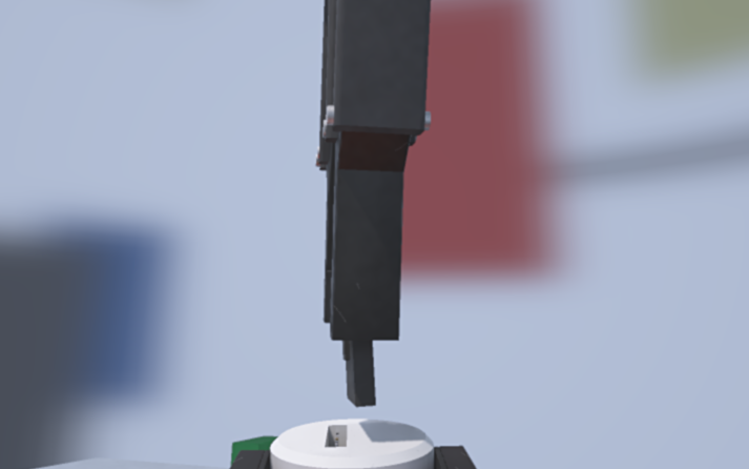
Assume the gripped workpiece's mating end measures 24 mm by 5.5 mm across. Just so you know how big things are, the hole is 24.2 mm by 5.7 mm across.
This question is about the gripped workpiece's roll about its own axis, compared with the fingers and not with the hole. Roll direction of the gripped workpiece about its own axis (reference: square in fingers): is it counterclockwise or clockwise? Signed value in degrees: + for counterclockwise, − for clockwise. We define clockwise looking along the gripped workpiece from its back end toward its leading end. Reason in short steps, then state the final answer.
Across its leading end, its midline runs from (350, 403) to (370, 401)
Square in the fingers, that would run from (350, 403) to (370, 401)
So it's rolled about 0°
So: 0
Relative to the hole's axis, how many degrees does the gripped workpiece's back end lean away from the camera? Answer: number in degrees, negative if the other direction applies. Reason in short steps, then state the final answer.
If it were straight, the gripped workpiece would be seen about 79° from end-on
It's seen about 84° from end-on
Its back end leans 84 - 79 = 5° away from the camera, so its leading end points toward the camera
So: 5
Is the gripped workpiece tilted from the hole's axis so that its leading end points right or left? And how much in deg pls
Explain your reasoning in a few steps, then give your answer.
Leading end at (360, 402)
10 mm back along its center line: (358, 365)
If it were straight, that would be at (360, 365)
The difference has a component of 1.5 px left
At about 3.52 px/mm, that's 1.5 / 3.52 = 0.4 mm
Its back end leans asin(0.4 / 10) = 2° that way, so its leading end points right
So: right, 2°
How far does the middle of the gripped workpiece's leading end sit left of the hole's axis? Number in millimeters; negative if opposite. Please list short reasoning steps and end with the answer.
Leading end at (360, 402), hole at (336, 435)
Gap along the axis ≈ 8.7 mm
Pushed straight in, it lands at (360, 434)
Its miss has a component of 24.0 px right
Scale that way ≈ 3.59 px/mm
Offset = 24.0 / 3.59 = 6.7 mm
So: -6.7
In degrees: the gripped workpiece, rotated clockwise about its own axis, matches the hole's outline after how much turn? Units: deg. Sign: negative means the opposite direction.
6
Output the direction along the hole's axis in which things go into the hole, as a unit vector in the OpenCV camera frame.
[0.01, 0.99, -0.13]
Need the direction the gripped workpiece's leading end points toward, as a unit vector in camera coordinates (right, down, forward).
[0.06, 0.97, -0.22]
